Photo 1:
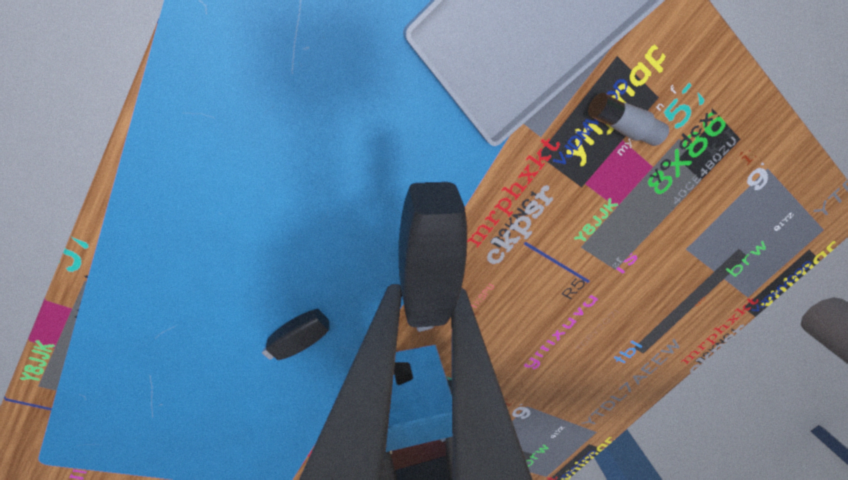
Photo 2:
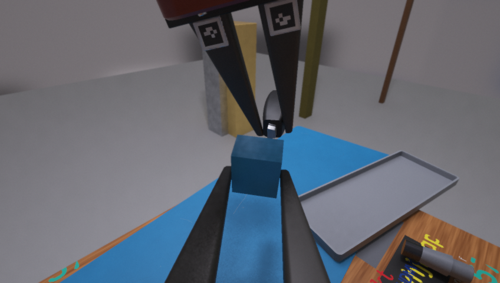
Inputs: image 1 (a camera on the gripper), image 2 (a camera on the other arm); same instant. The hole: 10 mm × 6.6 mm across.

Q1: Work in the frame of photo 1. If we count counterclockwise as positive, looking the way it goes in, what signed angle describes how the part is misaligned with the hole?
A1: -5°
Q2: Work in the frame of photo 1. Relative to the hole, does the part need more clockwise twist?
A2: No.
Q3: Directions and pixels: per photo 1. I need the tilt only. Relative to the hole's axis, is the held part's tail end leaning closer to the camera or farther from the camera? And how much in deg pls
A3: farther, 1°
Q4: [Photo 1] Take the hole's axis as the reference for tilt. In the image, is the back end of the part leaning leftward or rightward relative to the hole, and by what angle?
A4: Rightward, 2°
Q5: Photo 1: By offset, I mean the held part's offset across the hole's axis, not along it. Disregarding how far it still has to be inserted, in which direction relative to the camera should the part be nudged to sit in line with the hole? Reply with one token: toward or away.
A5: toward
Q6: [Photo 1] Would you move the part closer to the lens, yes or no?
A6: Yes
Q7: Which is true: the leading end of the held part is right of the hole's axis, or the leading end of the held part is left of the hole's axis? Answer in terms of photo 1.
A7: right
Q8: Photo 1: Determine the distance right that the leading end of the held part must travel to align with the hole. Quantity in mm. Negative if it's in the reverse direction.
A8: -7.6
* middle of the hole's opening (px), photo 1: (402, 372)
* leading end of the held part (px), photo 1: (424, 320)
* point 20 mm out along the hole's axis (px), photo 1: (402, 342)
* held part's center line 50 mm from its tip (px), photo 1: (435, 205)
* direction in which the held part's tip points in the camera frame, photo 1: [-0.06, 0.77, 0.63]
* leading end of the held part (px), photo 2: (271, 134)
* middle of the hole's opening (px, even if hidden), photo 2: (255, 160)
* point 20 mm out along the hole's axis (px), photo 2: (259, 141)
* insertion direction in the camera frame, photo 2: [-0.16, 0.64, -0.75]
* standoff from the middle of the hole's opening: 29.8 mm
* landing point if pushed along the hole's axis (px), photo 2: (267, 162)
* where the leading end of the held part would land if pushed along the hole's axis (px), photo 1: (421, 367)
